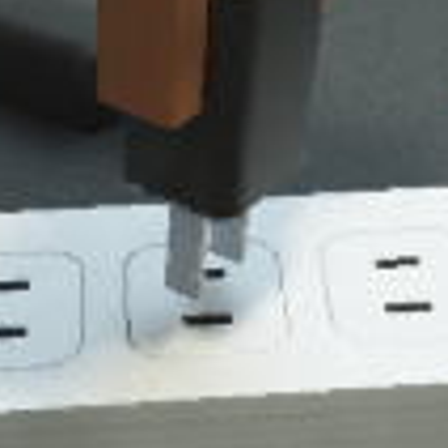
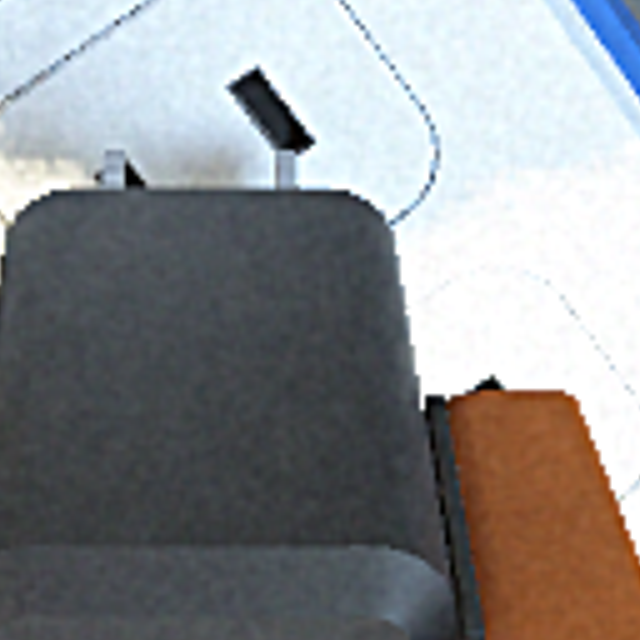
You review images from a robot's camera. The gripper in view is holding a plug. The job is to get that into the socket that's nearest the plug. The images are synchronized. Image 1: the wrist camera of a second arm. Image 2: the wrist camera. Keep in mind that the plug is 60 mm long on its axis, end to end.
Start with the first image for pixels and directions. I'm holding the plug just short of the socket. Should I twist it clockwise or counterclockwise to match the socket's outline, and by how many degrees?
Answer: Counterclockwise, 37 degrees.

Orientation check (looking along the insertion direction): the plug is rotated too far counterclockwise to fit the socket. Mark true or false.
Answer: False

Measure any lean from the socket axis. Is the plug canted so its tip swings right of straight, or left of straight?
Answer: Left

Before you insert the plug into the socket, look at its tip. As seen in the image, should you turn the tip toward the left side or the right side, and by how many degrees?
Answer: The right side, 5 degrees
